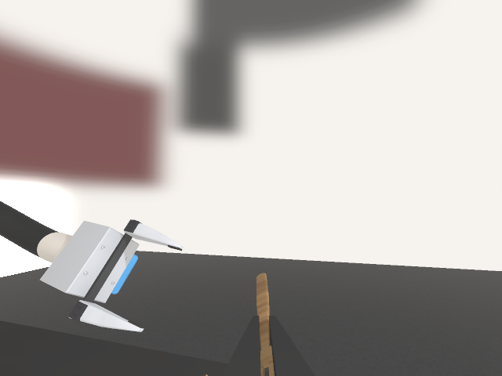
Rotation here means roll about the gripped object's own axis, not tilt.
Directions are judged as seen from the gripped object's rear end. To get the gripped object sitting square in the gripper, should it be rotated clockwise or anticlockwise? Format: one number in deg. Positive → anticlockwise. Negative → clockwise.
-25

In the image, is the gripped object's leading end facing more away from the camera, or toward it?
away
